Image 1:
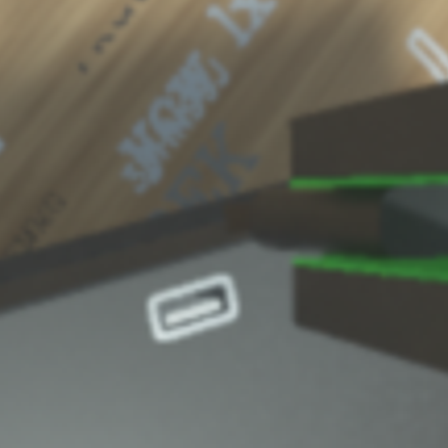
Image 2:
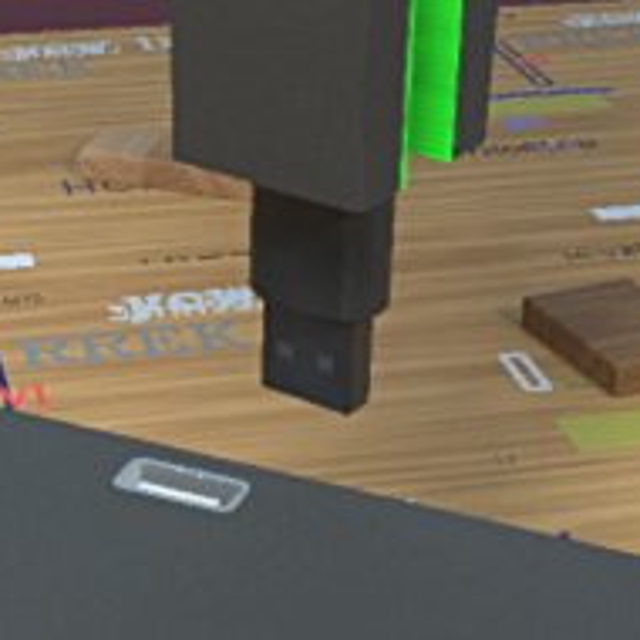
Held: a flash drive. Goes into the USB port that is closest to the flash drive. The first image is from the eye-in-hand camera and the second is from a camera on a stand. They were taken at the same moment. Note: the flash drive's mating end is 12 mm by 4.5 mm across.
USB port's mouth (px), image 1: (193,307)
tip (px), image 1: (259,216)
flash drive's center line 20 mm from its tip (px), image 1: (326,218)
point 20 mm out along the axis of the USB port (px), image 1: (250,320)
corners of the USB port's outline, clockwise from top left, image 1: (153,302), (225,280), (232,312), (161,334)
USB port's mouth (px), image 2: (181,484)
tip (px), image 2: (314,394)
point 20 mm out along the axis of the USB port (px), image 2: (183,322)
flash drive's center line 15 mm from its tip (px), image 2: (319,273)
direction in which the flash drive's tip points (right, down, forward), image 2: [-0.01, 0.92, 0.38]
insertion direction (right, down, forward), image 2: [-0.01, 0.92, 0.38]
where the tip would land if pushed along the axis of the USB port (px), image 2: (312,455)
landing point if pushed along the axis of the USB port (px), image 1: (237,215)

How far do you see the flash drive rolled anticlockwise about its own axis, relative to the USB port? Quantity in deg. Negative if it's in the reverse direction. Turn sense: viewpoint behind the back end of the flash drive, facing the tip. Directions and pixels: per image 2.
-12

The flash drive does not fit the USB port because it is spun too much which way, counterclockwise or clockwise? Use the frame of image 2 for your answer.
clockwise

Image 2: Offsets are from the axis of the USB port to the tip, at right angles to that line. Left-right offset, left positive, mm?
-14.6 mm

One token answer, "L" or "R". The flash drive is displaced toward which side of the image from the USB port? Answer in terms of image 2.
R

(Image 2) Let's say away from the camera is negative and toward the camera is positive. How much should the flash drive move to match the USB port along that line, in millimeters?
+7.3 mm

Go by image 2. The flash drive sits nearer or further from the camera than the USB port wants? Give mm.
Further, 7.3 mm.

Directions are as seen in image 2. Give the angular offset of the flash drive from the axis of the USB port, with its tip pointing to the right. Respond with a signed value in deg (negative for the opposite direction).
0

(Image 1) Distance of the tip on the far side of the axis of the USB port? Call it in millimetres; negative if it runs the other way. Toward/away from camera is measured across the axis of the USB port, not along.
5.6

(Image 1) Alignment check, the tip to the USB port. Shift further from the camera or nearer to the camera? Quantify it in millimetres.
nearer, 5.6 mm
